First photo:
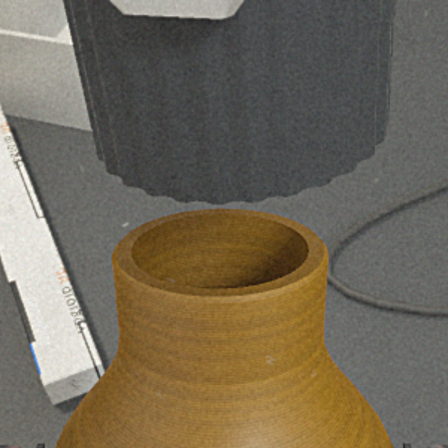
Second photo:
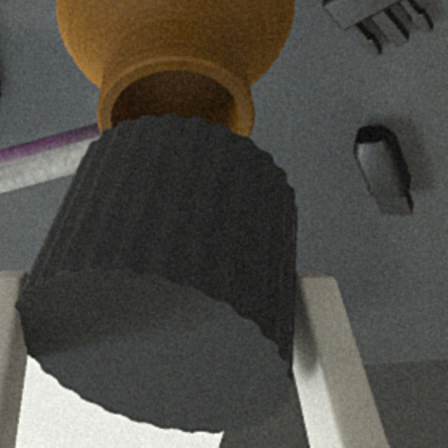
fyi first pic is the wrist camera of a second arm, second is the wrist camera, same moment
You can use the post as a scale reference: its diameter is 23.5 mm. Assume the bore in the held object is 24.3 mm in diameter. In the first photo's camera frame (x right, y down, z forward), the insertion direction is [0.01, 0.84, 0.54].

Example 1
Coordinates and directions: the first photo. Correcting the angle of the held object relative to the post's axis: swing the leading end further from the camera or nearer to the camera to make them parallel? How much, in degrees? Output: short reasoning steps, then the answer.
If it were straight, the held object would be seen about 74° from end-on
It's seen about 63° from end-on
Its back end leans 74 - 63 = 11° nearer to the camera, so its leading end points further from the camera
Answer: Nearer, 11 degrees
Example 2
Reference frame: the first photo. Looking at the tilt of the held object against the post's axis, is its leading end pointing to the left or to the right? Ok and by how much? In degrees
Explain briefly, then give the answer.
Leading end at [240, 125]
10 mm back along its center line: [231, 23]
If it were straight, that would be at [239, 17]
The difference has a component of 8.3 px to the left
At about 10.81 px/mm, that's 8.3 / 10.81 = 0.8 mm
Its back end leans asin(0.8 / 10) = 5° that way, so its leading end points to the right
Answer: Right, 5 degrees
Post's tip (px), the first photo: [220, 247]
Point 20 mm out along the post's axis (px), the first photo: [216, 54]
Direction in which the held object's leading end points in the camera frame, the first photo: [0.09, 0.73, 0.68]
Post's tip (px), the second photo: [175, 121]
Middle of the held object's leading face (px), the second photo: [183, 199]
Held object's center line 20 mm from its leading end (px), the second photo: [150, 339]
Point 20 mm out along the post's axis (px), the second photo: [176, 232]
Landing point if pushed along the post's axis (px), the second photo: [181, 131]
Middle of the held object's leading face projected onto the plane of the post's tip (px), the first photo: [240, 245]
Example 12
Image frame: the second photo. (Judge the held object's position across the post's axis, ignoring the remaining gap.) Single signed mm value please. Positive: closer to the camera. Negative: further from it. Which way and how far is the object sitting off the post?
-2.0
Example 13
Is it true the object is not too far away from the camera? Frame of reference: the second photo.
No
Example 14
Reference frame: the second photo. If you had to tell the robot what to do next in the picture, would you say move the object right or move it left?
I'd say move it left.
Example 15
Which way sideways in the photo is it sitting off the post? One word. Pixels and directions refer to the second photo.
right
